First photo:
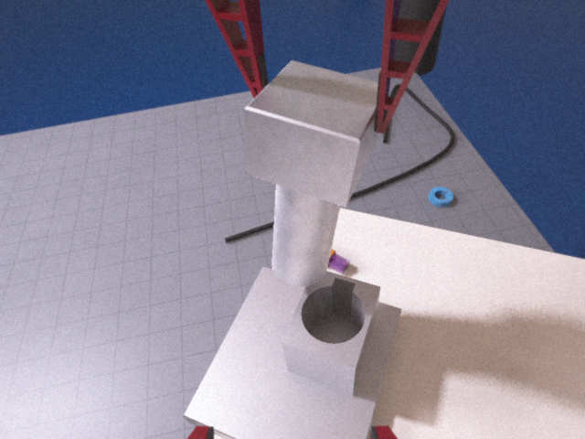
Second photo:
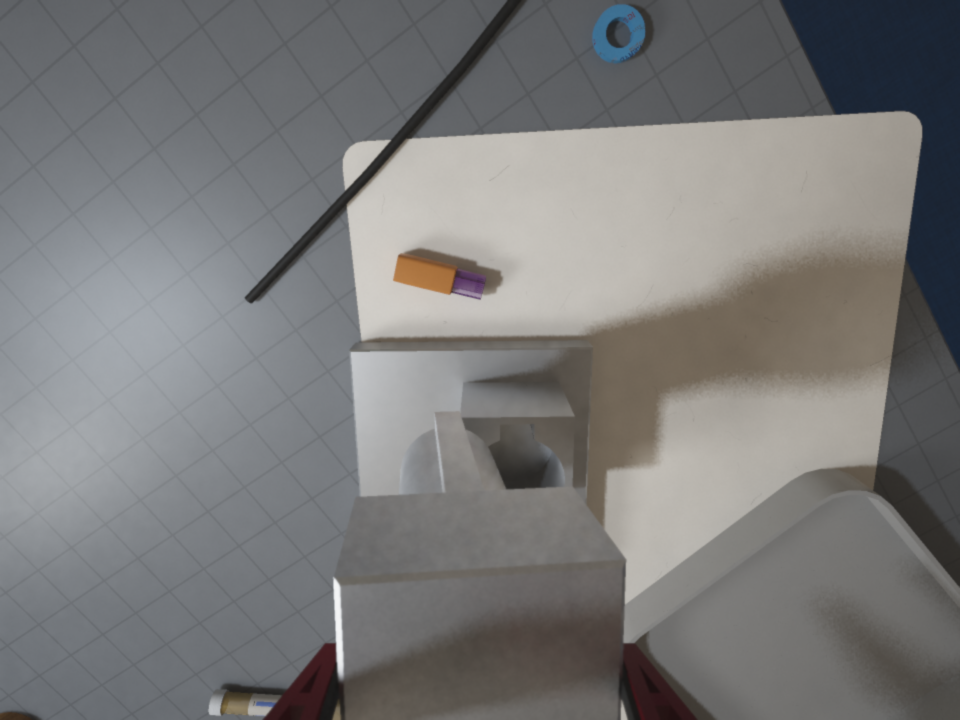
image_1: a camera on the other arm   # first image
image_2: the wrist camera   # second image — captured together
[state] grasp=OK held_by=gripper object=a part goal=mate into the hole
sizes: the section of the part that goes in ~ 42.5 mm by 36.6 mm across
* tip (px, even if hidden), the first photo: [299, 264]
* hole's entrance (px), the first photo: [333, 313]
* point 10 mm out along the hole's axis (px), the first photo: [333, 305]
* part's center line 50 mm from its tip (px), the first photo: [306, 210]
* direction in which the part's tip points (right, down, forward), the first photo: [-0.07, 0.69, 0.72]
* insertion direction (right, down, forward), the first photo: [0.08, 0.65, 0.76]
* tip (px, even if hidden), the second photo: [447, 471]
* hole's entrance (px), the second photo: [516, 482]
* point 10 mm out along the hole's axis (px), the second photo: [518, 493]
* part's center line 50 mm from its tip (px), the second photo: [456, 526]
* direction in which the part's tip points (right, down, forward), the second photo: [-0.11, -0.15, 0.98]
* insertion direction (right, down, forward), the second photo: [0.00, -0.26, 0.97]
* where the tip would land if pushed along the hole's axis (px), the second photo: [450, 449]
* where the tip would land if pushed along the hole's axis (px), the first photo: [301, 281]

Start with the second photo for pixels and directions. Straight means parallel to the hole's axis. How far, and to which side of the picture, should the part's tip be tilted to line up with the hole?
6° to the right

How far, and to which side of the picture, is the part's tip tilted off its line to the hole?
6° to the left

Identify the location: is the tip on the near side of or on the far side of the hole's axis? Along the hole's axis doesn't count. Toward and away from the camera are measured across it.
near side

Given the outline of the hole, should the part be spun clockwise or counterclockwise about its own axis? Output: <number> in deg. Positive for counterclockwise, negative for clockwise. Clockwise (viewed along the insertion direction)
1

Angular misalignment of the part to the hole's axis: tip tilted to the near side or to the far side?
far side

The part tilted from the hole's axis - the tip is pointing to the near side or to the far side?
far side

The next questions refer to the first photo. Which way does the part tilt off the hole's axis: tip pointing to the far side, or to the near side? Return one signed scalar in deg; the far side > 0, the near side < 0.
-3
